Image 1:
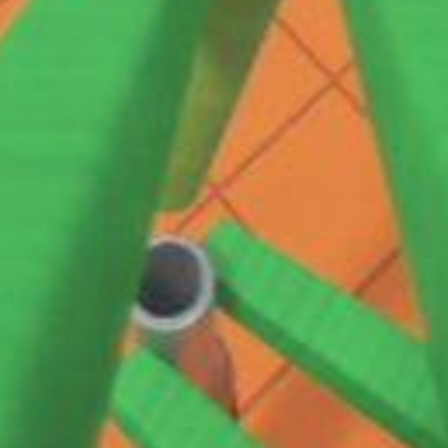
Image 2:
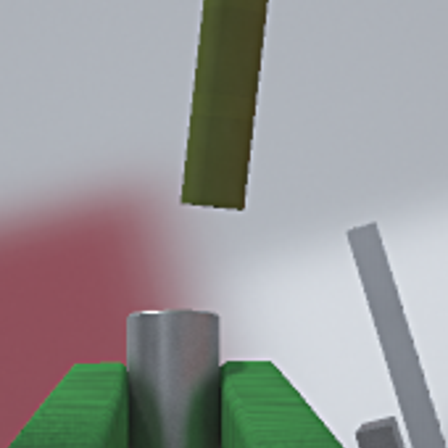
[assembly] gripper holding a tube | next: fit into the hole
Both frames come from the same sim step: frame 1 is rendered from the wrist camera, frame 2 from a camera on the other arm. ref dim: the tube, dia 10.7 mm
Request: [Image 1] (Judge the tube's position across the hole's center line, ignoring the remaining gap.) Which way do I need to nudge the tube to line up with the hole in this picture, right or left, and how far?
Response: Left, 2 mm
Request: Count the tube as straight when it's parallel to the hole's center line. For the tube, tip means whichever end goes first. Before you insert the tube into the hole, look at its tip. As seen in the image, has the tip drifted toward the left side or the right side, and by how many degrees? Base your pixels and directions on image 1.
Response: The left side, 13.4 degrees
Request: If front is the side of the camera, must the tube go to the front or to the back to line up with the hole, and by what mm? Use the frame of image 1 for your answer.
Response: To the front, 7 mm.
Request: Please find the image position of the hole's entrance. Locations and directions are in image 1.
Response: (166, 279)
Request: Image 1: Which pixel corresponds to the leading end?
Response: (167, 179)
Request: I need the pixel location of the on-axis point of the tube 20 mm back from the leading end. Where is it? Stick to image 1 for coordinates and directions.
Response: (192, 114)
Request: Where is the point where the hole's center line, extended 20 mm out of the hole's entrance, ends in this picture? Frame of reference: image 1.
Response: (158, 222)
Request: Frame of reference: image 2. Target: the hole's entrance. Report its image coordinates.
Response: (173, 314)
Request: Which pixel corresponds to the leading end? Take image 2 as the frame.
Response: (212, 207)
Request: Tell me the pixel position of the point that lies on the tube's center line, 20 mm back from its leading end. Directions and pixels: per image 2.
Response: (225, 87)
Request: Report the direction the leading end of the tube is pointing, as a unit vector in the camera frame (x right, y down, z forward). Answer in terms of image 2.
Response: [-0.11, 0.99, 0.03]
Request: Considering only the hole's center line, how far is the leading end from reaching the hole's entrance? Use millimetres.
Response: 18 mm
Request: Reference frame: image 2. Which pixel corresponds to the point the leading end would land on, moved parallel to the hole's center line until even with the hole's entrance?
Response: (214, 315)
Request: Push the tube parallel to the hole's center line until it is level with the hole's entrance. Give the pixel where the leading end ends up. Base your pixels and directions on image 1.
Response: (174, 232)
